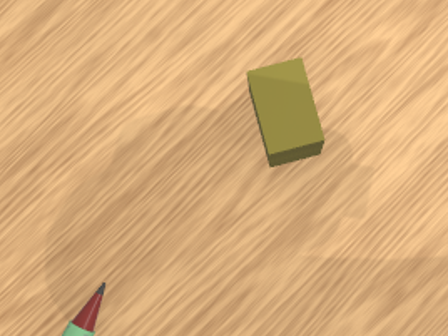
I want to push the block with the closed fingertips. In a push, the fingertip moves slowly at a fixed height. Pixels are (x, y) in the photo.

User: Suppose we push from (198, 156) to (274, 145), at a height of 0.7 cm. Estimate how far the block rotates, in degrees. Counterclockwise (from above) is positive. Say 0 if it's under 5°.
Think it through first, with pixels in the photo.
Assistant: In the photo, it goes mostly right.
The center of mass is at (285, 114). Projected to the push's height, it's at (284, 120).
The push's line passes below the center of mass.
Pushing right, below the center of mass, turns it counterclockwise.
Answer: 56
